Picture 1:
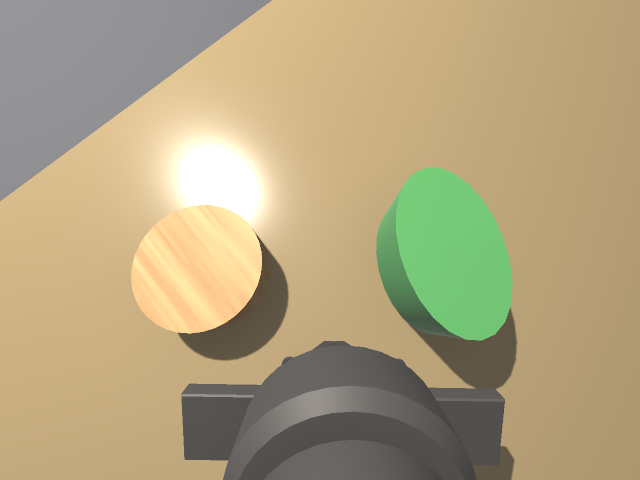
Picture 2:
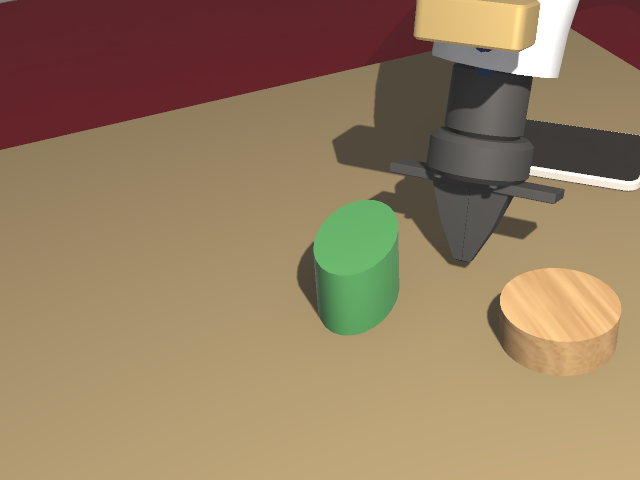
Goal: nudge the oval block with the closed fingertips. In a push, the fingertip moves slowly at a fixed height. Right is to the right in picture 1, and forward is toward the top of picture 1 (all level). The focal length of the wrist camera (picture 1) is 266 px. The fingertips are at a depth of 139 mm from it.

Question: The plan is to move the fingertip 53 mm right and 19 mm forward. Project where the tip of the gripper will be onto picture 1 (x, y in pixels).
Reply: (432, 309)

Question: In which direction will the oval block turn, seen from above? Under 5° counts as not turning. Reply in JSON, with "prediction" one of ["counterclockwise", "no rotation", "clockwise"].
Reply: {"prediction": "counterclockwise"}
